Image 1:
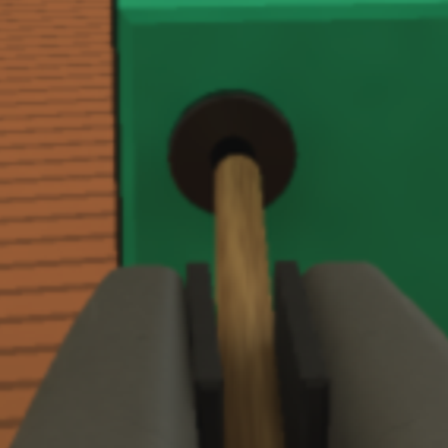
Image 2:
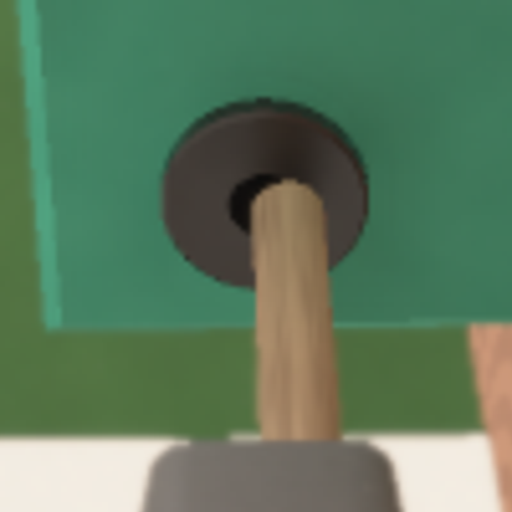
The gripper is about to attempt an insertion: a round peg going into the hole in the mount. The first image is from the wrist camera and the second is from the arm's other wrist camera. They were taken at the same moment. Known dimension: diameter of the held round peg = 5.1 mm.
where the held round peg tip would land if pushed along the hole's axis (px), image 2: (288, 200)
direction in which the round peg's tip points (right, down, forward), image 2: [-0.03, -0.58, 0.82]
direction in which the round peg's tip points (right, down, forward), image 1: [0.04, -0.23, 0.97]
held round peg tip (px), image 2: (288, 212)
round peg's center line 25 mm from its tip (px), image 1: (242, 274)
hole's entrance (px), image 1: (232, 157)
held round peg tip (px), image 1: (237, 176)
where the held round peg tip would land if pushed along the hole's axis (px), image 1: (236, 171)
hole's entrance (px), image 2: (264, 206)
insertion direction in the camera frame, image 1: [-0.01, -0.21, 0.98]
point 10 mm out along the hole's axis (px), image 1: (239, 189)
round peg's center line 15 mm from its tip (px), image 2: (295, 336)
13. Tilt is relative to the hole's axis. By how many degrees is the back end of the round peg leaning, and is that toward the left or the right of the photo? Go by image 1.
3°, toward the left.
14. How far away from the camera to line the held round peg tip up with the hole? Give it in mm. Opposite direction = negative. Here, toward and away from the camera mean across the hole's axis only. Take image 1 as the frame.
-1.8
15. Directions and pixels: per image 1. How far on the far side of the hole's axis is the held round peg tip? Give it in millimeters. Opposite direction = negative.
1.8
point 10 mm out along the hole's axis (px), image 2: (264, 279)
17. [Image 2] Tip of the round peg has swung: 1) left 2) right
1
